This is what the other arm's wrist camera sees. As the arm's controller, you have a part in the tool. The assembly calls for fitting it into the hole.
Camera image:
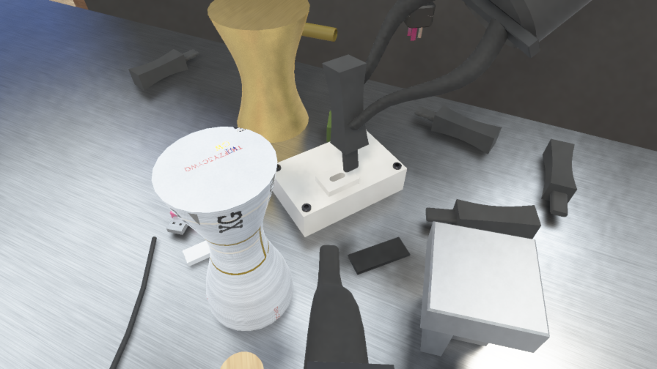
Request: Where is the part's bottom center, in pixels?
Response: (351, 168)

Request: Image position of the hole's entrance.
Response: (337, 177)

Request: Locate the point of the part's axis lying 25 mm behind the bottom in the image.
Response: (349, 138)

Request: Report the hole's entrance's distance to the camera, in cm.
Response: 29.0 cm

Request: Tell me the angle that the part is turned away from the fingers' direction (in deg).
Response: 55

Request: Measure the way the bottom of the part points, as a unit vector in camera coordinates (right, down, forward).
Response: [0.09, 0.77, 0.63]

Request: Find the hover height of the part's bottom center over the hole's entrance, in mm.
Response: 14.1

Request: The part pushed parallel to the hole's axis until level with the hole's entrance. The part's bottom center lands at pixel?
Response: (350, 182)

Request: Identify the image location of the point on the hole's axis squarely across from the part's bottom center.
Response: (337, 163)

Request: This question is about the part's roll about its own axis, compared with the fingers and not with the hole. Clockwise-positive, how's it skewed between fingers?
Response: -9°

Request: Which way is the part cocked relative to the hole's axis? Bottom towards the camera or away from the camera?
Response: towards

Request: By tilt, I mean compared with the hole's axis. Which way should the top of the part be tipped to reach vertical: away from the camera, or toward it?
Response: toward

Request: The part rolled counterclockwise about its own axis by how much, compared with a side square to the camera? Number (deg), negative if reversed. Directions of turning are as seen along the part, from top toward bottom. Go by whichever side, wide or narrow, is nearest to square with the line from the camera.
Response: +33

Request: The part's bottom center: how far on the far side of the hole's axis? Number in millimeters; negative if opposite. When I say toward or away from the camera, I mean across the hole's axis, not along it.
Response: -4.8

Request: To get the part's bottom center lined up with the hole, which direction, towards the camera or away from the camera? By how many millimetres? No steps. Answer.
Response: 4.8 mm away

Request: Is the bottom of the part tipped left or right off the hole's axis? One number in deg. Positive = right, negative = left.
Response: +6

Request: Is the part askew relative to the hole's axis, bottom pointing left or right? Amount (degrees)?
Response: 6° right
